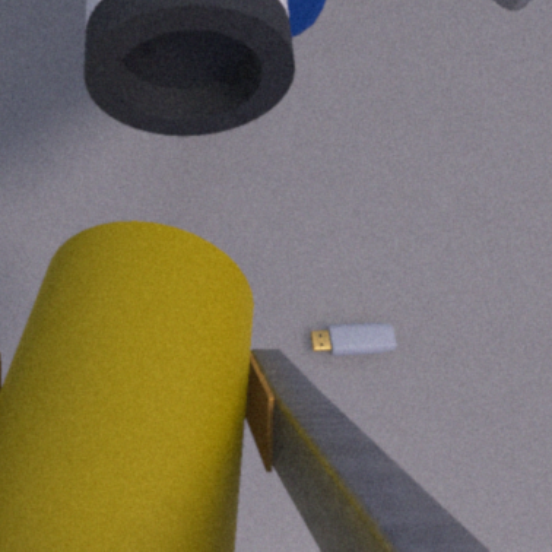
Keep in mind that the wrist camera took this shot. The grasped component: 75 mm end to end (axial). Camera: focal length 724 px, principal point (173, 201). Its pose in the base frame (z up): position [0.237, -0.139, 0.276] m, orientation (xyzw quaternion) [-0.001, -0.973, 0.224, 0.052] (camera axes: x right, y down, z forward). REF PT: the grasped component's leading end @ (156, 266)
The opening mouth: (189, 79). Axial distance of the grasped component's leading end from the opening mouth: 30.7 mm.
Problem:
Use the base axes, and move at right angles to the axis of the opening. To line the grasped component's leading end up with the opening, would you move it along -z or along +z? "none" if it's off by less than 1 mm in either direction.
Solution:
+z

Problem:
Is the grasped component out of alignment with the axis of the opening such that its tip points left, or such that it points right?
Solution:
Right

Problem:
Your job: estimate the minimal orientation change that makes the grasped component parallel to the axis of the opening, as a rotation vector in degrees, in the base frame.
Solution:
[-21, 0, 12]

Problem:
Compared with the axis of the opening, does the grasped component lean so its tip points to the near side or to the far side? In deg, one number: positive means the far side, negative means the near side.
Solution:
22

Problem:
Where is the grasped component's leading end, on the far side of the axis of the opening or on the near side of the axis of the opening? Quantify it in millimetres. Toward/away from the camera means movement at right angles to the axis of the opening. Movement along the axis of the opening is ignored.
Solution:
Far side, 8 mm

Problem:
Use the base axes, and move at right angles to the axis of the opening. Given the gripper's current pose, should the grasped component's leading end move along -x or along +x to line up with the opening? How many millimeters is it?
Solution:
-x, 5 mm

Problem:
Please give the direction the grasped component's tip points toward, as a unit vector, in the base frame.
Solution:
[-0.20, -0.90, -0.38]
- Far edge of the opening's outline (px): (189, 120)
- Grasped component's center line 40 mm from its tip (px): (102, 504)
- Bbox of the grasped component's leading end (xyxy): [106, 228, 206, 301]
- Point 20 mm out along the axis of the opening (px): (194, 181)
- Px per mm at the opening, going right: 5.9
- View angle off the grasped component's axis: 46°
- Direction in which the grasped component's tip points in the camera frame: [0.14, -0.64, 0.75]
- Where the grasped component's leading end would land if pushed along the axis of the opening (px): (153, 109)
